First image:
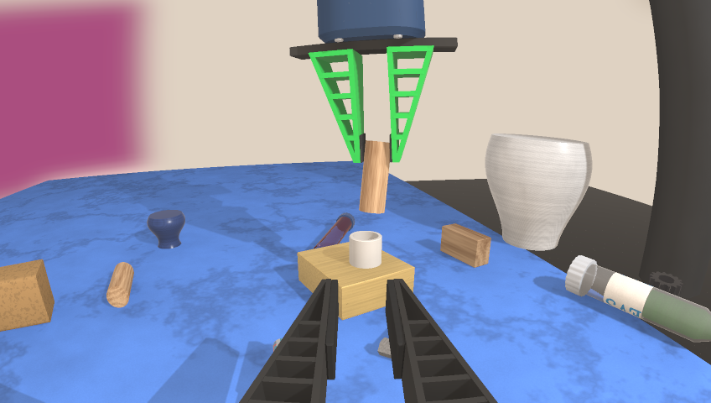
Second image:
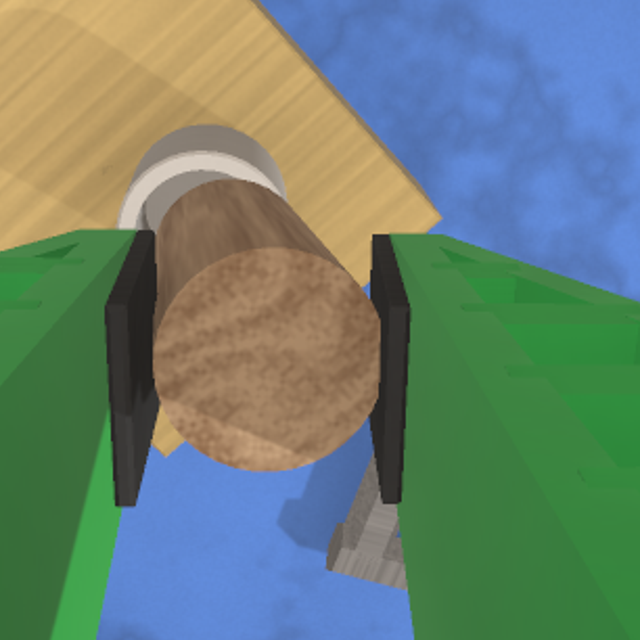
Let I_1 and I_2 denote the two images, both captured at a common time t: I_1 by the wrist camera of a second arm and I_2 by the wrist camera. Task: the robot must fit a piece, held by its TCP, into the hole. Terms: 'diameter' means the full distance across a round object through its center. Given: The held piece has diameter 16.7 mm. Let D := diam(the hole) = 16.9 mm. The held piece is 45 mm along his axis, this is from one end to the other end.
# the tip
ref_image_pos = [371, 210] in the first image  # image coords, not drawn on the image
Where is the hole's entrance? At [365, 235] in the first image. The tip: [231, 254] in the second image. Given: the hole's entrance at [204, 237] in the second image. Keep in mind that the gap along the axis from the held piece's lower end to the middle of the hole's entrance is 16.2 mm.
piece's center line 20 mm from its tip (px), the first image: [374, 180]
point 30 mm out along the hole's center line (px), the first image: [366, 190]
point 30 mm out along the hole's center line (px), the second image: [195, 319]
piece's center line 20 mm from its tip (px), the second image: [245, 291]
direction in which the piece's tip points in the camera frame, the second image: [-0.22, -0.22, 0.95]
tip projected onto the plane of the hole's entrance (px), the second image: [232, 217]
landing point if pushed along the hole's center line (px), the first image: [371, 234]

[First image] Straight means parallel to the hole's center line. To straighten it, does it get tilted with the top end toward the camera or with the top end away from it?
Top toward

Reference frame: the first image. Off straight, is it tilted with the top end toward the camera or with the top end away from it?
Top away

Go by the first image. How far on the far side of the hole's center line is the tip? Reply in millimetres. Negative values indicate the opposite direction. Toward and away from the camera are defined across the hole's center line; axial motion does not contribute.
2.0

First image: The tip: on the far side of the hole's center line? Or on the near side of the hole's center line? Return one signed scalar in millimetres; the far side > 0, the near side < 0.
2.0

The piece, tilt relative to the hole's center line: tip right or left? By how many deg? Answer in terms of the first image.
left, 5°

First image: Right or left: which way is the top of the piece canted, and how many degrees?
Right, 5 degrees

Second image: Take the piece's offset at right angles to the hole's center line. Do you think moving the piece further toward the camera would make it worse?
Yes
